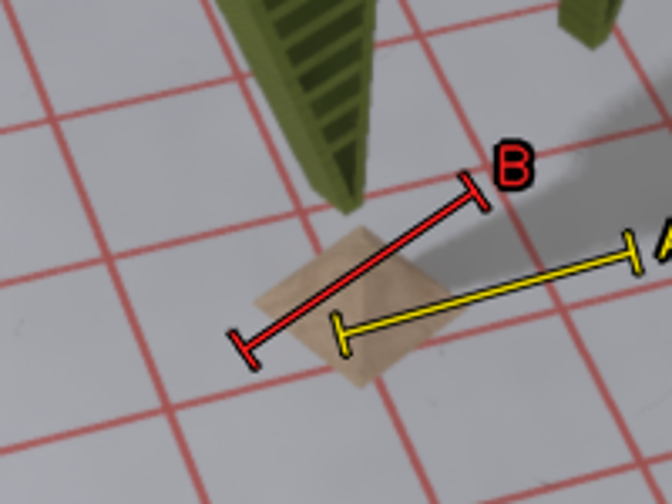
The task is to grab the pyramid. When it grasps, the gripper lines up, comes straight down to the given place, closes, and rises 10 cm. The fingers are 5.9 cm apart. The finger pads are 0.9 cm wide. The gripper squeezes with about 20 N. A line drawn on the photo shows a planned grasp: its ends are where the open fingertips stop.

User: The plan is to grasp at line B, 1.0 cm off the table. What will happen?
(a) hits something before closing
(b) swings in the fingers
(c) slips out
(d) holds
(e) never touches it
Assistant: c
